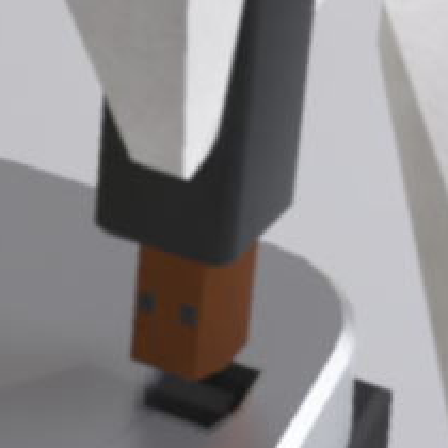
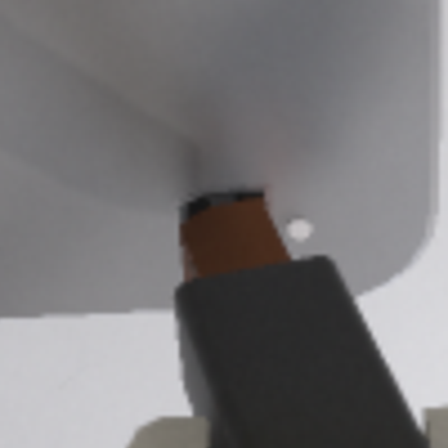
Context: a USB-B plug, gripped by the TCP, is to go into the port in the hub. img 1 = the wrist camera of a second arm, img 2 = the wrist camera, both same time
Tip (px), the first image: (182, 351)
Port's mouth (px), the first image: (195, 385)
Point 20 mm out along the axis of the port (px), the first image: (195, 197)
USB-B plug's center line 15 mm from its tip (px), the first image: (197, 183)
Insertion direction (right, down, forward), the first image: [0.05, 0.79, 0.61]
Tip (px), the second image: (222, 243)
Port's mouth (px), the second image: (224, 230)
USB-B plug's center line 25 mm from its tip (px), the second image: (300, 423)
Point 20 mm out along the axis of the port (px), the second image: (221, 380)
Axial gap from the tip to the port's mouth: 3.4 mm
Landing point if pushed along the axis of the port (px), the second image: (222, 220)
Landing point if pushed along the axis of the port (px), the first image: (182, 381)
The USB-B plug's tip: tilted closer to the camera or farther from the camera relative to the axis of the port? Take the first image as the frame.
Closer
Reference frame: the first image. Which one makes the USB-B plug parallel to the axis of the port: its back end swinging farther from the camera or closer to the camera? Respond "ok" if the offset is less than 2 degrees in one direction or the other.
Closer
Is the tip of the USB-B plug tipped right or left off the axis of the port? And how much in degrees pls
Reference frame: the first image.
Left, 5 degrees
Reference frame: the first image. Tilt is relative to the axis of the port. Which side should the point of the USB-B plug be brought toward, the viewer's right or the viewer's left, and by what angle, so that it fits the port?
The viewer's right, 5°
